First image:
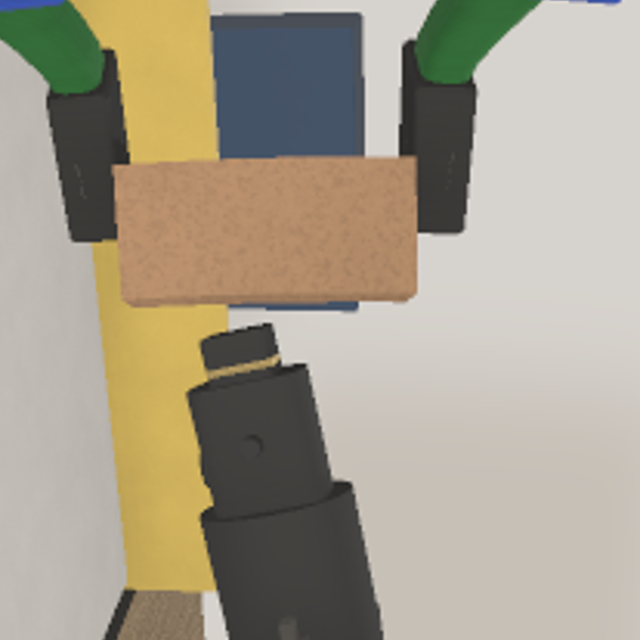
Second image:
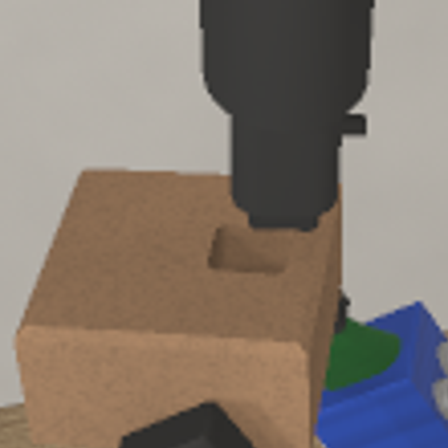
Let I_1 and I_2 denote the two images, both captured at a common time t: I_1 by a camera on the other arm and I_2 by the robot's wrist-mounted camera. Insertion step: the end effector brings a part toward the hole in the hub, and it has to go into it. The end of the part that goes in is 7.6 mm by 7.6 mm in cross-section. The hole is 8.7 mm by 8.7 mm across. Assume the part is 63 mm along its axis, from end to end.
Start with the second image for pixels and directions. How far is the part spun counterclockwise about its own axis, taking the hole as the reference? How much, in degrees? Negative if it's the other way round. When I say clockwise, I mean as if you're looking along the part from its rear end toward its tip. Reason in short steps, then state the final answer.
Across its tip, its midline runs from x=248, y=206 to x=319, y=207
Matched to the hole, that would run from x=248, y=202 to x=318, y=210
So it's rolled about 8° counterclockwise
=> 8

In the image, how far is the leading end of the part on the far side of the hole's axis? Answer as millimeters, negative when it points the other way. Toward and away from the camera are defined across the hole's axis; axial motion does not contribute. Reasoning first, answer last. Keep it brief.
The second image: tip at x=283, y=206, hole at x=251, y=248
The first image: tip at x=235, y=331, hole at x=264, y=296
Let g be the gap along the axis, d the offset away from the second image's camera, and s the offset to the right in the second image
s ≈ 3.7 mm
In the second image it looks 4.5 mm out along the axis: 0.8 g + 0.6 d - 0.01 s = 4.5
In the first image it looks -3.3 mm across the axis (right is positive): -0.99 d - 0.16 s = -3.3
Solving: g = 3.6 mm, d = 2.7 mm
=> 2.7

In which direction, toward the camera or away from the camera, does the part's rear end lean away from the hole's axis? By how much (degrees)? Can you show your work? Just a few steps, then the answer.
Tip at x=283, y=206
20 mm back along its center line: x=285, y=69
If it were straight, that would be at x=278, y=47
The difference has a component of 19.5 px toward the camera
At about 4.88 px/mm, that's 19.5 / 4.88 = 4.0 mm
Its rear end leans asin(4.0 / 20) = 12° that way, so its tip points away from the camera
=> 12 degrees toward
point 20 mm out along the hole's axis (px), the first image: x=269, y=464
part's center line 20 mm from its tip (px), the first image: x=275, y=499
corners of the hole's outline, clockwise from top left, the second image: x=217, y=223, x=296, y=228, x=285, y=275, x=204, y=270
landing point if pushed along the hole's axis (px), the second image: x=284, y=232
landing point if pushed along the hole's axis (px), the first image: x=234, y=300

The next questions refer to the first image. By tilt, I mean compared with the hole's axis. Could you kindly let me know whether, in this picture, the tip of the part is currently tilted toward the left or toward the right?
The tip is tilted toward the left.

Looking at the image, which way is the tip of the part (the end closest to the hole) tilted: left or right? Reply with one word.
left

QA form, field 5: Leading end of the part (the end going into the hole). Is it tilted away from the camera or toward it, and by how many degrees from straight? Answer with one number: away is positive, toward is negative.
4°

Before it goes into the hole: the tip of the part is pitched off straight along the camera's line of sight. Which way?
Away from the lens
